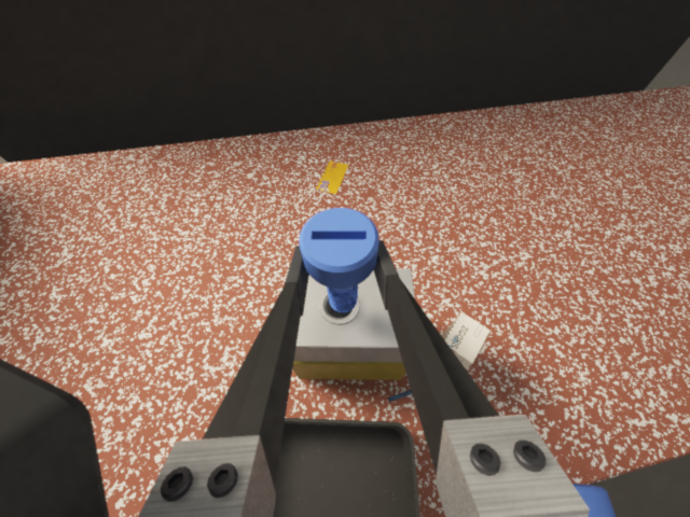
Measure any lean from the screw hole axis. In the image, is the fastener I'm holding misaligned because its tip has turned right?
Yes

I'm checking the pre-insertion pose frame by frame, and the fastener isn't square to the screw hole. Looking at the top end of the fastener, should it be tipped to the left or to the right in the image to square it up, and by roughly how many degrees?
To the right, about 2°

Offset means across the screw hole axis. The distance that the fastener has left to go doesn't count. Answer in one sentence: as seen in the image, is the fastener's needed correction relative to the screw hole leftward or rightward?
Its needed correction is leftward.

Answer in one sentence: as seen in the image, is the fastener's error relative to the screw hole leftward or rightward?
Its error is rightward.

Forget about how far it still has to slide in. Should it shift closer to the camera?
No

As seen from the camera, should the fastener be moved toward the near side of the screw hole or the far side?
far
